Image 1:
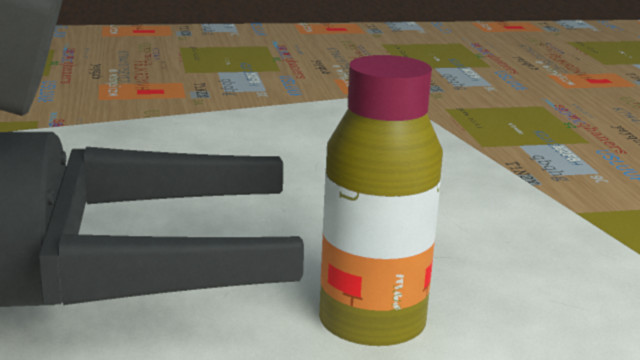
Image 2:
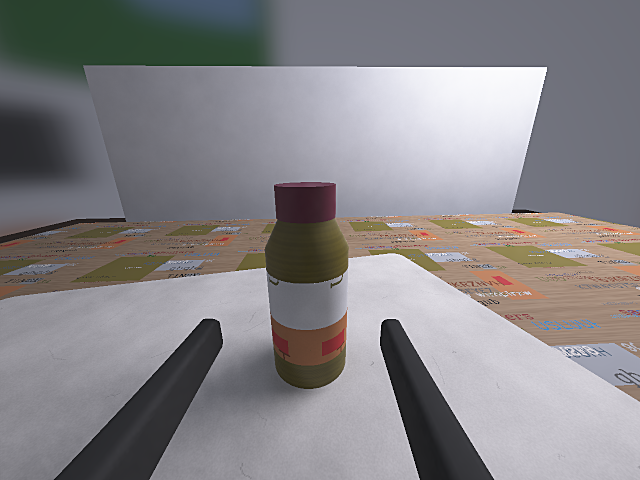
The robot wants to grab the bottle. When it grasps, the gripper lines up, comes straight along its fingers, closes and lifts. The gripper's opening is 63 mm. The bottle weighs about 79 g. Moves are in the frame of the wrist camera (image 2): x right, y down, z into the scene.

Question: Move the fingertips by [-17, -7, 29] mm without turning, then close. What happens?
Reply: A finger hits the bottle on the way in.
